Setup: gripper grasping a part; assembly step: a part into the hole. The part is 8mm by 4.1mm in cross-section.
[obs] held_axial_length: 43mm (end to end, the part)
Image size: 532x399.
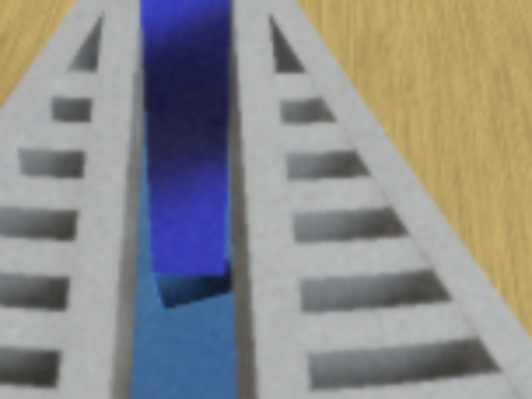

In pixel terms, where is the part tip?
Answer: (188, 263)
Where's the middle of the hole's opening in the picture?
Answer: (195, 282)
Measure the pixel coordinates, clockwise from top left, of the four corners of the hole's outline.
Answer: (153, 275), (226, 257), (238, 288), (163, 307)
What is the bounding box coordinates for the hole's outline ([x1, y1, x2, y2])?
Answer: [153, 257, 238, 307]
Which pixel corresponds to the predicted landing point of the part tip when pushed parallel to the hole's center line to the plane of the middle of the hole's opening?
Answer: (194, 293)
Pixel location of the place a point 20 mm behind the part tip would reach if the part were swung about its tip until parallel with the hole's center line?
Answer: (168, 154)
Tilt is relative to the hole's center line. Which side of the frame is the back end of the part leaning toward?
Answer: Right
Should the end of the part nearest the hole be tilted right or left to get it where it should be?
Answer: right
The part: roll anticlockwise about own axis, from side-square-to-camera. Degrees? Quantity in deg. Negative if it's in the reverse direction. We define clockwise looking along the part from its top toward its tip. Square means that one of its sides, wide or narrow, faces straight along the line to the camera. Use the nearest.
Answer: -1
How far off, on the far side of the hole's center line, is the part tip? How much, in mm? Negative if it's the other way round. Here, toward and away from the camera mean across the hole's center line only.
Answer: -2
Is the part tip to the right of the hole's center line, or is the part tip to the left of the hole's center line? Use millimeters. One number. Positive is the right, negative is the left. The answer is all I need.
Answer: 0
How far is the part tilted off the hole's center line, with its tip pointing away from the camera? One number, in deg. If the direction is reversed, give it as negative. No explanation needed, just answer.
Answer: -1
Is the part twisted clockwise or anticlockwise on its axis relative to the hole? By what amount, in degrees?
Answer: 15° clockwise
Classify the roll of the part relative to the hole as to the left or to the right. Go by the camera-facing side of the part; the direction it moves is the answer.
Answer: left
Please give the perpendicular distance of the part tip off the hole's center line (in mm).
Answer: 2
